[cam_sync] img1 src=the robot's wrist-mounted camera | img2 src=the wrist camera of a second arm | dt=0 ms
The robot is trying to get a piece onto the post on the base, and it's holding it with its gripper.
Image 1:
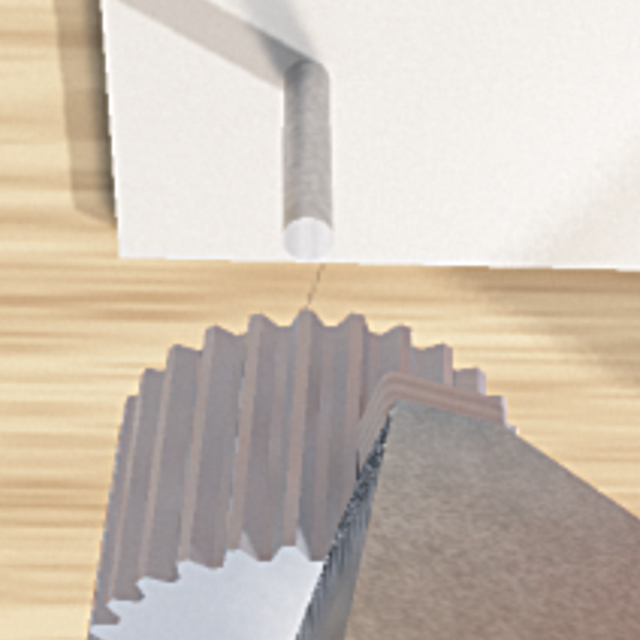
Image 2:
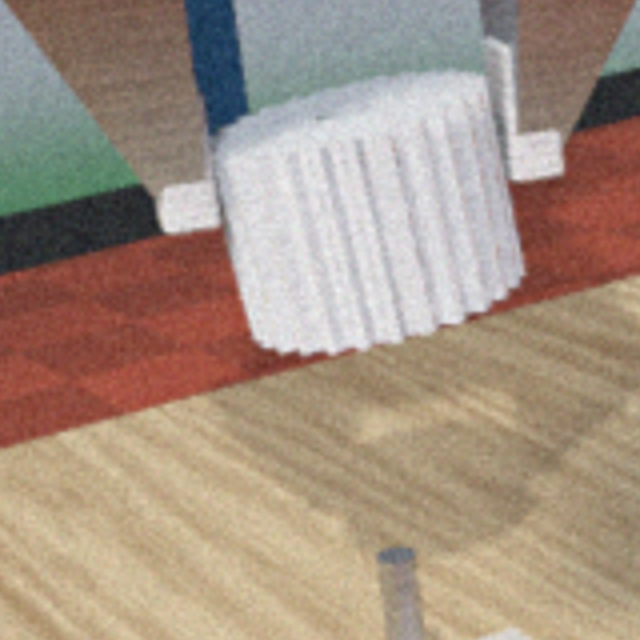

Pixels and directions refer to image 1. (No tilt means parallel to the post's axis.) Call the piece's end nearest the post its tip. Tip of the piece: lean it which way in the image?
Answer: Left
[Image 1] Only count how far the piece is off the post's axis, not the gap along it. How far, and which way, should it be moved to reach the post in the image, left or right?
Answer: 0.9 mm left
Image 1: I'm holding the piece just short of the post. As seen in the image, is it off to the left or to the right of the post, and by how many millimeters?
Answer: To the right, 0.9 mm
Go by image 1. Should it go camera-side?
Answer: No.
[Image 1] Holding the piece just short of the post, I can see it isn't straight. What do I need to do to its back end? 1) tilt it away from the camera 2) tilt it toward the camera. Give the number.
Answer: 2
